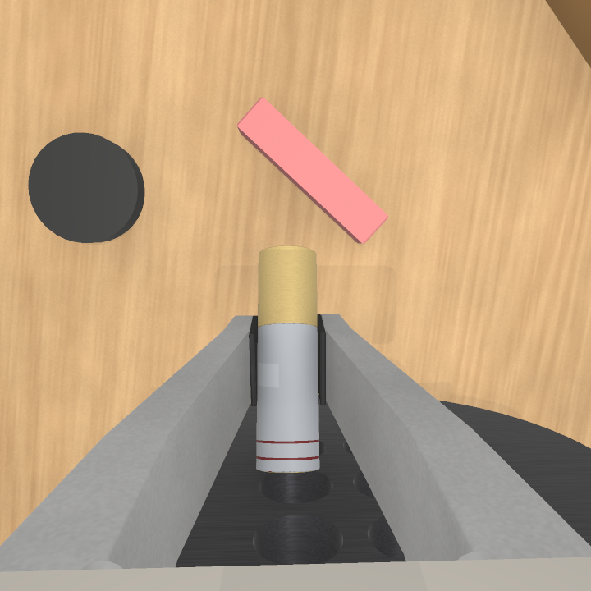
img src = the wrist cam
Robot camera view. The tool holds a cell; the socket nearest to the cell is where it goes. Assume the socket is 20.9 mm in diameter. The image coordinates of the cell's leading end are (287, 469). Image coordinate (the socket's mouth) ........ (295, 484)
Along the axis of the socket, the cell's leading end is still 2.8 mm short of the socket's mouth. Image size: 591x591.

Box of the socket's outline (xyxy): [258, 468, 332, 503]
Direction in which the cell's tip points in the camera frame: [0.01, 0.98, -0.22]
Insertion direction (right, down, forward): [0.01, 0.99, 0.11]
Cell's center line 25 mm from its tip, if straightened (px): (286, 385)
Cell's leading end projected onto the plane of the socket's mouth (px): (288, 479)
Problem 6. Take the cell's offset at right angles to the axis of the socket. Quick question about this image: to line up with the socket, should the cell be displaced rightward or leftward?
It should be displaced rightward.
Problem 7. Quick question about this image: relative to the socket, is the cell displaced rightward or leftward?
It's displaced leftward.
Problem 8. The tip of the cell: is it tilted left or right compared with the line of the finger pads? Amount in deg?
1° left
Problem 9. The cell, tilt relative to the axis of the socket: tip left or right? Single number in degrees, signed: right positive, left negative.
-1
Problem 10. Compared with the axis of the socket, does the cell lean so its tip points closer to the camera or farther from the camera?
Closer
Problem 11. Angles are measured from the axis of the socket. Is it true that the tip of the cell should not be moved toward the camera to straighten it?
Yes
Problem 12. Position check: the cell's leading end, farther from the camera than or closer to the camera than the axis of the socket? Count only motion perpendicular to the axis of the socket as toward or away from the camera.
Farther
